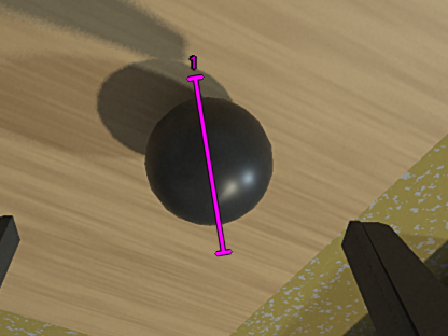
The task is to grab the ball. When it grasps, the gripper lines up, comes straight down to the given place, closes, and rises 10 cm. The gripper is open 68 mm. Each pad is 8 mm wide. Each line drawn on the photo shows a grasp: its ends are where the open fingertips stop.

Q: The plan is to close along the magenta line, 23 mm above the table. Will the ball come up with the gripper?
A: Yes.
